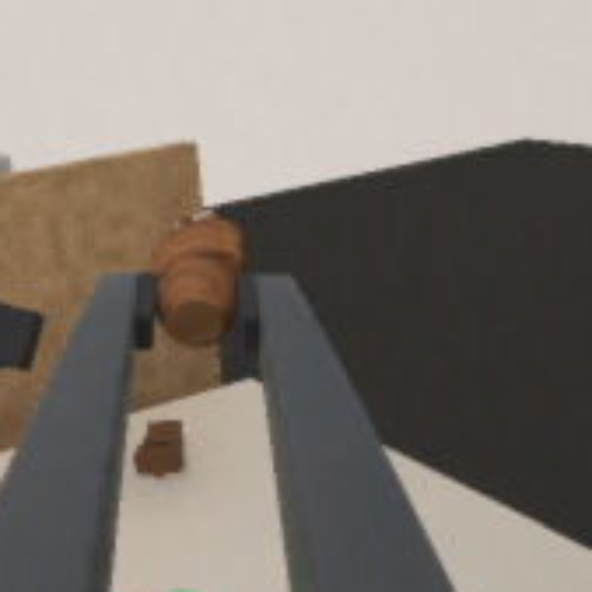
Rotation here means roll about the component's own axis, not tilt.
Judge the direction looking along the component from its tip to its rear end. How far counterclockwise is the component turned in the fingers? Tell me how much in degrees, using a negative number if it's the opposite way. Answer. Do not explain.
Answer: -25
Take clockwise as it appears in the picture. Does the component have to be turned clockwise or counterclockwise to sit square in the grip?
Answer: Clockwise
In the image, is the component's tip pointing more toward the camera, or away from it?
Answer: Away
